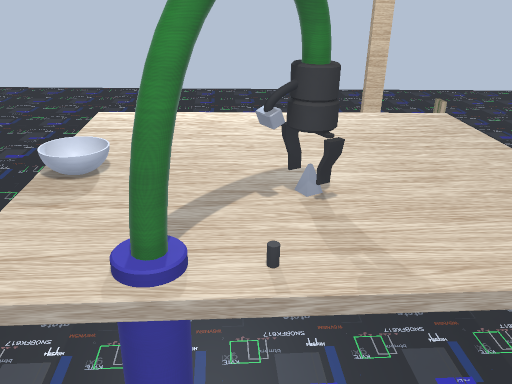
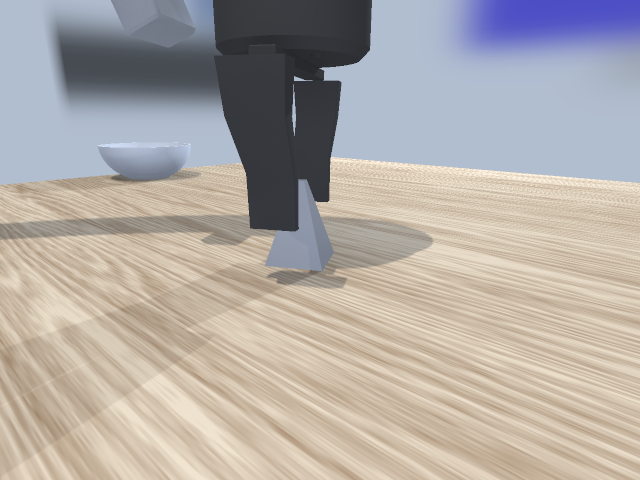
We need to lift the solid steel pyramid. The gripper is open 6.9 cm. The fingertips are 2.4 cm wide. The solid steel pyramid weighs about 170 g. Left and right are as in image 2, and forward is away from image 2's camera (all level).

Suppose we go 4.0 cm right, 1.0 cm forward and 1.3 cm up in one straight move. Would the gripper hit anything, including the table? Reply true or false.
false
